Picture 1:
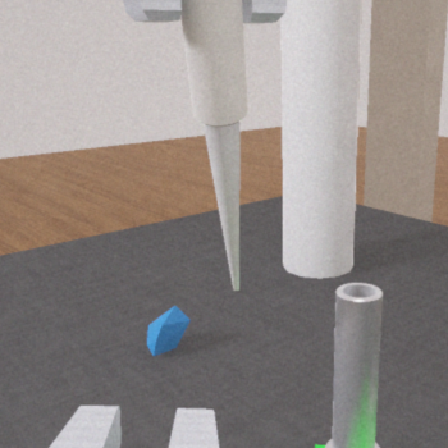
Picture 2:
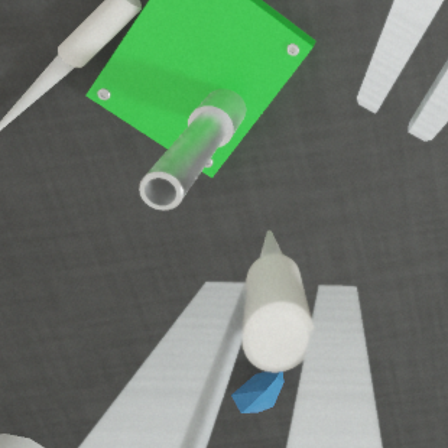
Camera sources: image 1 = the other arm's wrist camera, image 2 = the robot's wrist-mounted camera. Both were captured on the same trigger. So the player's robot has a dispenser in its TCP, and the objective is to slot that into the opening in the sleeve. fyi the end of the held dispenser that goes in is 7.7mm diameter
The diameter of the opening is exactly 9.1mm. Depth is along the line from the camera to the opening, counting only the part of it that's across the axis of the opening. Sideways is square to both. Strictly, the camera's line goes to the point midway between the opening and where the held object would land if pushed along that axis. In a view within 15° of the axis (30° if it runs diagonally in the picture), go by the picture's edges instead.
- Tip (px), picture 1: (236, 288)
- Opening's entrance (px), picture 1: (359, 291)
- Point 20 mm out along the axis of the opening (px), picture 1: (362, 219)
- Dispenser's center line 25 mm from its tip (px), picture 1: (229, 213)
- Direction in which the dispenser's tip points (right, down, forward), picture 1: [0.01, 0.75, 0.66]
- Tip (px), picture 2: (269, 233)
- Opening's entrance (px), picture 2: (160, 192)
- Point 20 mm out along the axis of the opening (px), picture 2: (132, 227)
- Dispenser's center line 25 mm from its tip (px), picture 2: (271, 252)
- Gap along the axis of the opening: 3 mm
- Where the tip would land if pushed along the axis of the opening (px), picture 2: (271, 226)
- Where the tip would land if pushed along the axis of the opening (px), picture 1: (236, 301)

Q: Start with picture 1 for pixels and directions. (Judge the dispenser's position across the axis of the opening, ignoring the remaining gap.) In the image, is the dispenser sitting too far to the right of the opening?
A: No

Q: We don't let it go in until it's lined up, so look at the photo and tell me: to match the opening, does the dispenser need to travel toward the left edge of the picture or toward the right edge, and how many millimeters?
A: Toward the right edge, 33 mm

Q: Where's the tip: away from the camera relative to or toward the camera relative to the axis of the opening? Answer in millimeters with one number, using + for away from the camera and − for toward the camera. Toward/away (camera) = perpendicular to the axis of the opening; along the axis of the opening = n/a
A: -7

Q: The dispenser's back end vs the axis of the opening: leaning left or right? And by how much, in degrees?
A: 0°

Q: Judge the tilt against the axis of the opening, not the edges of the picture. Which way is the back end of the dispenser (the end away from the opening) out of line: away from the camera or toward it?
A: Toward it

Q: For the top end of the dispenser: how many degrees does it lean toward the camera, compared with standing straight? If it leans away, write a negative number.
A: +23°

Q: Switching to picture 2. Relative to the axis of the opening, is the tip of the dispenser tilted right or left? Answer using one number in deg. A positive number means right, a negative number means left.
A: -1

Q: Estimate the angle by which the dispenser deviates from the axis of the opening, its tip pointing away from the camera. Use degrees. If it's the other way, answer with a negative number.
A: 23

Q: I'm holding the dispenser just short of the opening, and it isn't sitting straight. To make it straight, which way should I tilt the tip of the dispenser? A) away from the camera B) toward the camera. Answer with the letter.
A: B
